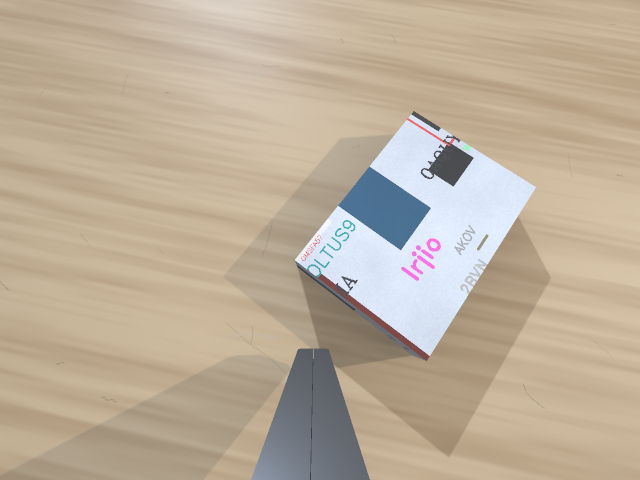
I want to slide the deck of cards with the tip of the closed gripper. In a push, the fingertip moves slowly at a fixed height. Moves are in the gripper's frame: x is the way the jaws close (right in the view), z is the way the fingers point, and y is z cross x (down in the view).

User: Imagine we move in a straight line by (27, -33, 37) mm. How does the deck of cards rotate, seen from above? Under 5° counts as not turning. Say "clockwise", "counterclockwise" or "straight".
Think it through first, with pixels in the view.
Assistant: The push goes from (313, 355) to (377, 227).
In the view, it goes mostly up.
The center of mass is at (413, 228).
The push's line passes left of the center of mass.
Pushing up, left of the center of mass, turns it clockwise.
Answer: clockwise
